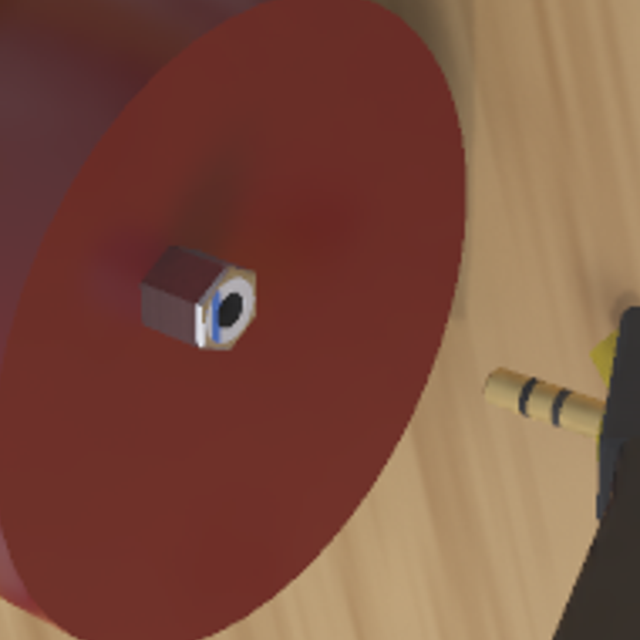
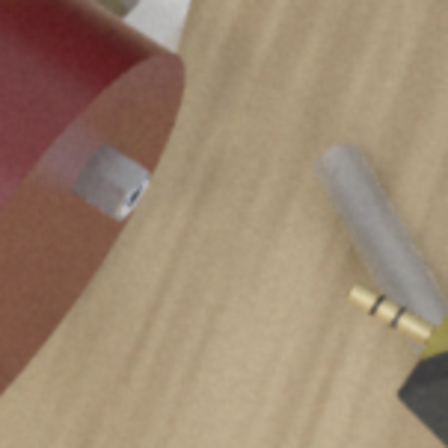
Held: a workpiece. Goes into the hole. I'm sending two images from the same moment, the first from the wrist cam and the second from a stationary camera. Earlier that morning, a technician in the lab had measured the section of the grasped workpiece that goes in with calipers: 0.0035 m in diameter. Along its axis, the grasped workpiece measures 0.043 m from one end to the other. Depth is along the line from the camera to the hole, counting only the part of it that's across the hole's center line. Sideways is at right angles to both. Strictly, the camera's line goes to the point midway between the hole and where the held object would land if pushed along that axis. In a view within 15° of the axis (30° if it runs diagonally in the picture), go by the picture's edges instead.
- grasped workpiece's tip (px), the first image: (491, 384)
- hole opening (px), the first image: (229, 310)
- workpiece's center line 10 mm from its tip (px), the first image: (582, 414)
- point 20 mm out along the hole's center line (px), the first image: (382, 370)
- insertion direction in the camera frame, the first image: [-0.86, -0.24, 0.45]
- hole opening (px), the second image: (134, 197)
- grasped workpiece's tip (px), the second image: (350, 289)
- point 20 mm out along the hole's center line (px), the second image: (243, 268)
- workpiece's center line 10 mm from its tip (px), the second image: (409, 323)
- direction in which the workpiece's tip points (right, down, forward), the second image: [-0.80, -0.52, 0.30]
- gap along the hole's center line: 34.9 mm
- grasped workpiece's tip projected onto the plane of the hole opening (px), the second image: (157, 164)
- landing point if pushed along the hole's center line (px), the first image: (209, 275)
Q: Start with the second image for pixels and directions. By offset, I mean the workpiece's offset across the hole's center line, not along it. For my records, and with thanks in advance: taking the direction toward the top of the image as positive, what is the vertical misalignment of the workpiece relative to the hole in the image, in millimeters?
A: +6.0 mm
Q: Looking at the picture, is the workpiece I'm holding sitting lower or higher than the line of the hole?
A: higher
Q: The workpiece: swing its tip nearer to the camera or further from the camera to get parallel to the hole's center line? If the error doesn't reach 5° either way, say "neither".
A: neither
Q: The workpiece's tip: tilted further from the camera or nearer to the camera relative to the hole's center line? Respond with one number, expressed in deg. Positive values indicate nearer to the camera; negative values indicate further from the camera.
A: +1
